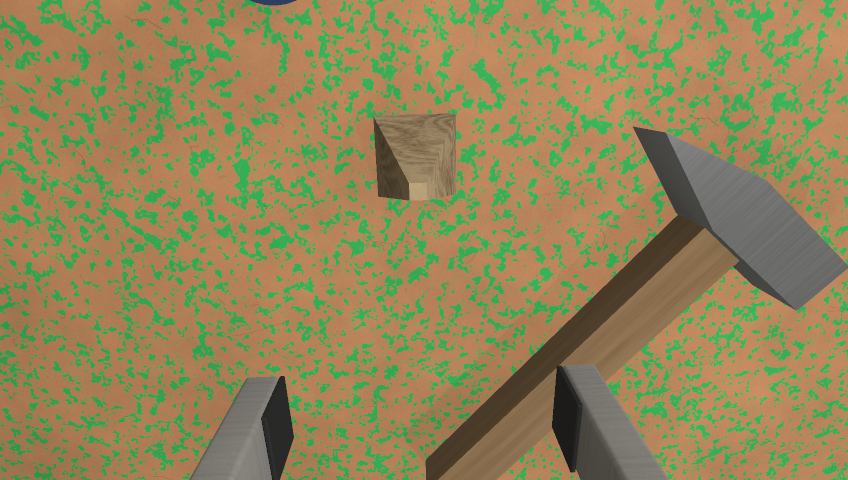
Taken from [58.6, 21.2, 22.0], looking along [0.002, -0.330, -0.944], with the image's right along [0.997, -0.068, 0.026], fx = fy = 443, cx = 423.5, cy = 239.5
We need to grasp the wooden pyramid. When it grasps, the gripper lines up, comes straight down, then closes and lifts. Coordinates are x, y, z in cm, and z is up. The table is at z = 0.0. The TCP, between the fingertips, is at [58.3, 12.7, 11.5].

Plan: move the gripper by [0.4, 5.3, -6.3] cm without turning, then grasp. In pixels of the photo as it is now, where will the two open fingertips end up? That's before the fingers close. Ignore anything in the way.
[318, 178] and [517, 172]

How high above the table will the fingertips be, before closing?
5.2 cm

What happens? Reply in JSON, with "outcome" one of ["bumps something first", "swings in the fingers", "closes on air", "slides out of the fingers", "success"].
{"outcome": "success"}

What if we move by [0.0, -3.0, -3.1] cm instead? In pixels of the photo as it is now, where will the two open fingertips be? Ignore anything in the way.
[324, 416] and [526, 408]

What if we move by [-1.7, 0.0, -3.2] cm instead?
[265, 349] and [479, 341]

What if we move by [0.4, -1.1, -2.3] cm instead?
[324, 386] and [544, 378]

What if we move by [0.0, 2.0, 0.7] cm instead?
[269, 361] and [564, 350]

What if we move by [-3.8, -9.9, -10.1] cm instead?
[298, 432] and [430, 427]

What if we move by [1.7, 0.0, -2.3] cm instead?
[359, 357] and [585, 348]

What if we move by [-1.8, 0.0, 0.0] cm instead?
[226, 411] and [491, 401]
